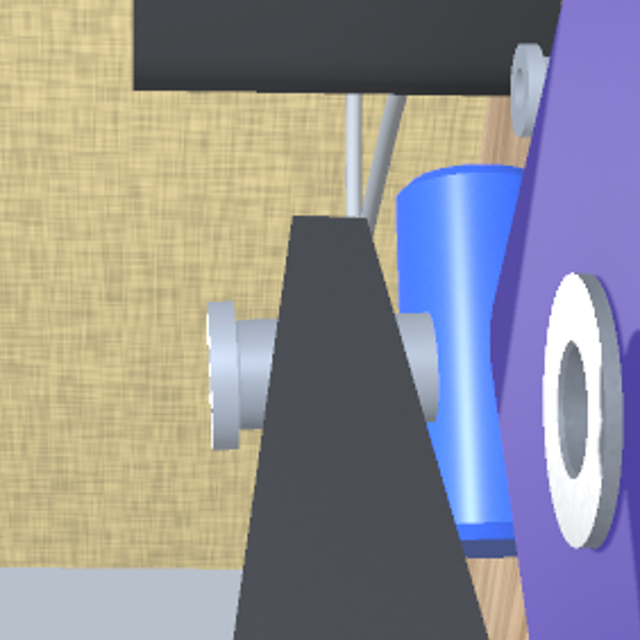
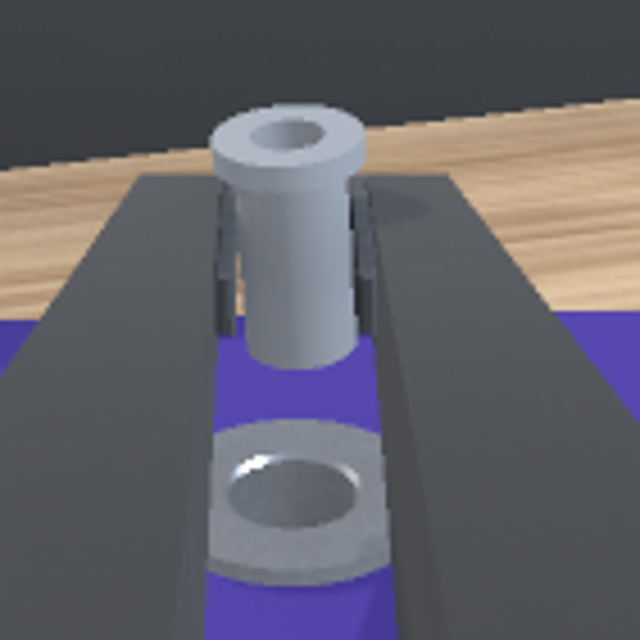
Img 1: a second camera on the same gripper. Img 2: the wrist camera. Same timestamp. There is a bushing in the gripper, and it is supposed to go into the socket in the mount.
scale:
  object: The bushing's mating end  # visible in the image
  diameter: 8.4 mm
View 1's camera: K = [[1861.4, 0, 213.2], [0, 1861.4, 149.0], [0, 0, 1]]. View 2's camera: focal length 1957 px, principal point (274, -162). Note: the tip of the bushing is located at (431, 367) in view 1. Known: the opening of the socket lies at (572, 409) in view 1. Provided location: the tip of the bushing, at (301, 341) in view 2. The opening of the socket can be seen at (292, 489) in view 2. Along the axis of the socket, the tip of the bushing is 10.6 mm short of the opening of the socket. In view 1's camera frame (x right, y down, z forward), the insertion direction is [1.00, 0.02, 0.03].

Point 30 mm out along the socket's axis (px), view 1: (179, 405)
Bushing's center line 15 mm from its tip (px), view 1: (236, 374)
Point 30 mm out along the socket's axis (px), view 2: (286, 117)
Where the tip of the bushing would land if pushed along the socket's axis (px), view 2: (303, 466)
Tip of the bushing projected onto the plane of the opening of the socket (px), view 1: (568, 368)
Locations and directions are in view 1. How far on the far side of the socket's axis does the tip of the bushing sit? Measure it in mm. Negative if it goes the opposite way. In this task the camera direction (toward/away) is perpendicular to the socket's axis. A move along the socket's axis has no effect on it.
1.2
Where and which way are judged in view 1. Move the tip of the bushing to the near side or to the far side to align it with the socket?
Near side
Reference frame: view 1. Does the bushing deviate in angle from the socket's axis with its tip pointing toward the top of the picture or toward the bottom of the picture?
Up
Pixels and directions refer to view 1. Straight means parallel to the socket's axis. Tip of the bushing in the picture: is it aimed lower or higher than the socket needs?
higher
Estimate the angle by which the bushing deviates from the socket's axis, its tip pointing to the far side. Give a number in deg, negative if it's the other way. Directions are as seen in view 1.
-1
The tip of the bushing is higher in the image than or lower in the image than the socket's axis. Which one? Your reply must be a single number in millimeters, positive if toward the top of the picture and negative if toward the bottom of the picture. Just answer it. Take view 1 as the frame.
3.1
